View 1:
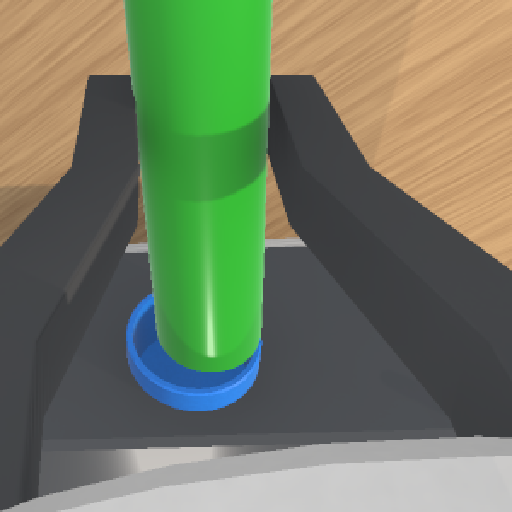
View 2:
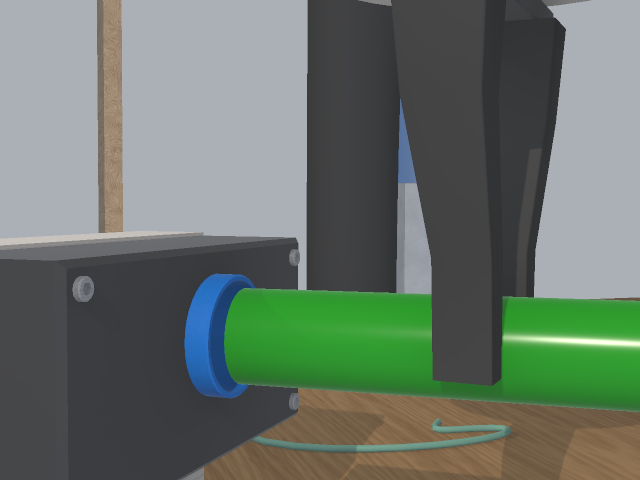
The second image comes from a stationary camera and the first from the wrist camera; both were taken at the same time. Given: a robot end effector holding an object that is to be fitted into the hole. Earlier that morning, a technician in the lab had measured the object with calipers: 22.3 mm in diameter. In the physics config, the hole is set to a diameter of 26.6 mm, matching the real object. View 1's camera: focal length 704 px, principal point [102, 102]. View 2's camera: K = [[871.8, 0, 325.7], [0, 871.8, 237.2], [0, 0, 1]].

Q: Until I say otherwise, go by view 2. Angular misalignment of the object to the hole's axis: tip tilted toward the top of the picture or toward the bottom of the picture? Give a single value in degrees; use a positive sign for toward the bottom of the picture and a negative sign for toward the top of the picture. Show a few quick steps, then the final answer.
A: Tip at [244, 335]
50 mm back along its center line: [458, 346]
If it were straight, that would be at [455, 350]
The difference has a component of 3.6 px toward the top of the picture
At about 4.72 px/mm, that's 3.6 / 4.72 = 0.8 mm
Its tail end leans asin(0.8 / 50) = 1° that way, so its tip points toward the bottom of the picture
=> 1
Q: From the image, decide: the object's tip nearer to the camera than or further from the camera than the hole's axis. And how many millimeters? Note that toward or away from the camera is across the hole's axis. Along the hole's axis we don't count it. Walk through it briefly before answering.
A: View 2: tip at [244, 335], hole at [237, 336]
View 1: tip at [208, 326], hole at [193, 333]
Let g be the gap along the axis, d the offset away from view 2's camera, and s the offset downward in view 2
s ≈ -0.2 mm
In view 2 it looks 1.6 mm out along the axis: 0.89 g + 0.45 d = 1.6
In view 1 it looks 3.1 mm across the axis (right is positive): -1.0 d + 0.04 s = 3.1
Solving: g = 3.4 mm, d = -3.1 mm
=> nearer, 3.1 mm
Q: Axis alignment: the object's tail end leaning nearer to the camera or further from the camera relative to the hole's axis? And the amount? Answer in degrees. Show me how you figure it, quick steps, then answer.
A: Tip at [244, 335]
50 mm back along its center line: [458, 346]
If it were straight, that would be at [455, 350]
The difference has a component of 3.0 px further from the camera
At about 1.05 px/mm, that's 3.0 / 1.05 = 2.9 mm
Its tail end leans asin(2.9 / 50) = 3° that way, so its tip points nearer to the camera
=> further, 3°
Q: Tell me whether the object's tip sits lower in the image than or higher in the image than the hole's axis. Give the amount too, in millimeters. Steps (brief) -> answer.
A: Tip at [244, 335], hole at [237, 336]
Gap along the axis ≈ 3.4 mm
Pushed straight in, it lands at [231, 335]
Its miss has a component of 0.7 px toward the top of the picture
Scale that way ≈ 4.27 px/mm
Offset = 0.7 / 4.27 = 0.2 mm
=> higher, 0.2 mm
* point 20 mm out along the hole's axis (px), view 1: [195, 271]
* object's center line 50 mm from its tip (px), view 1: [202, 144]
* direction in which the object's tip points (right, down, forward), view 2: [-0.95, -0.01, 0.31]
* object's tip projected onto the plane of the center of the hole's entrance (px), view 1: [207, 336]
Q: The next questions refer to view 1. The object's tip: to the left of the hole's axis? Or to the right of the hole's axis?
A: right
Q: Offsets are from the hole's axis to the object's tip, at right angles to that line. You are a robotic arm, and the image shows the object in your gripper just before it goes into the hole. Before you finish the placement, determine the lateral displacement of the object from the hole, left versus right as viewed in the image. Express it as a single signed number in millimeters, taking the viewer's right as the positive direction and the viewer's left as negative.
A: +3.1 mm
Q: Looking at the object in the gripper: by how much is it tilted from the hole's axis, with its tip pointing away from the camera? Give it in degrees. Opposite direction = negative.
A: 1
